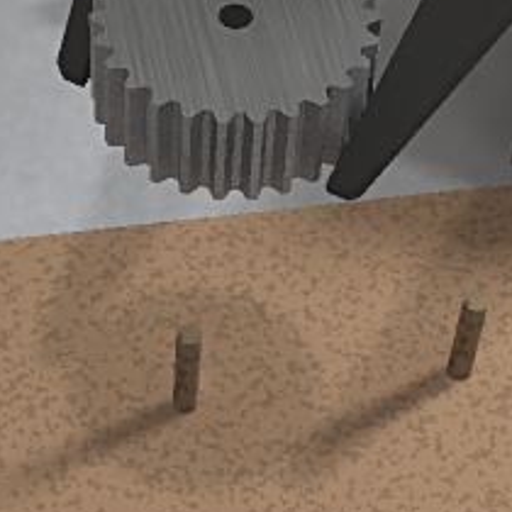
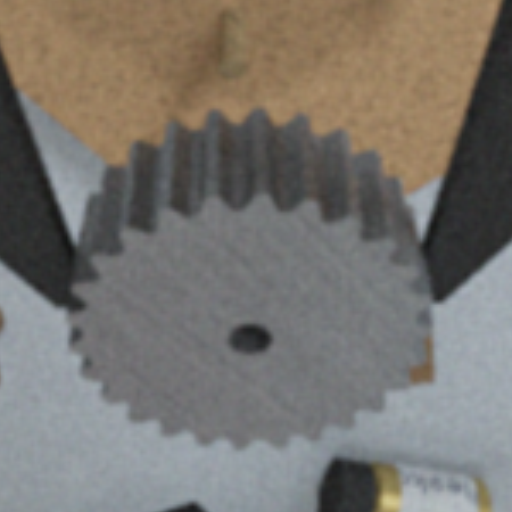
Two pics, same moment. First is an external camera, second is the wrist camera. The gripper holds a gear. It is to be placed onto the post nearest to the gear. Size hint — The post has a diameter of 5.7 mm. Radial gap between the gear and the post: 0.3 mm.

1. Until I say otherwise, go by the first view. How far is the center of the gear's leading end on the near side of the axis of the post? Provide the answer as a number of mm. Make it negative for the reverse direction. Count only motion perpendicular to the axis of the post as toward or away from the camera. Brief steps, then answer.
The first view: leading end at (230, 95), post at (189, 333)
The second view: leading end at (248, 247), post at (232, 69)
Let g be the gap along the axis, d the offset away from the first view's camera, and s the offset to the right in the first view
s ≈ 5.0 mm
In the first view it looks 44.6 mm out along the axis: 0.63 g + 0.77 d - 0.01 s = 44.6
In the second view it looks 27.4 mm out along the axis: 0.5 g - 0.77 d - 0.4 s = 27.4
Solving: g = 65.5 mm, d = 4.4 mm
Answer: -4.4
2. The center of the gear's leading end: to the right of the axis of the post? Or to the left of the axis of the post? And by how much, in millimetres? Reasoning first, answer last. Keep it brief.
Leading end at (230, 95), post at (189, 333)
Gap along the axis ≈ 65.3 mm
Pushed straight on, it lands at (213, 319)
Its miss has a component of 23.4 px right
Scale that way ≈ 4.68 px/mm
Offset = 23.4 / 4.68 = 5.0 mm
Answer: 5.0 mm right
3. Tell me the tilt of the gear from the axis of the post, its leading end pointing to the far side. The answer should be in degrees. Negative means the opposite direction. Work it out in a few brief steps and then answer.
Leading end at (230, 95)
10 mm back along its center line: (233, 55)
If it were straight, that would be at (233, 54)
The difference has a component of 0.8 px to the near side
At about 3.85 px/mm, that's 0.8 / 3.85 = 0.2 mm
Its rear end leans asin(0.2 / 10) = 1° that way, so its leading end points to the far side
Answer: 1
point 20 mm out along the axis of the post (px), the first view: (193, 271)
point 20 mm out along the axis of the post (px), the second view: (232, 120)
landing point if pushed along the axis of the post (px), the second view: (244, 44)
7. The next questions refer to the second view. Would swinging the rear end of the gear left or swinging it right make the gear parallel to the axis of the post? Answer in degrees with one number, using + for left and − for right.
0
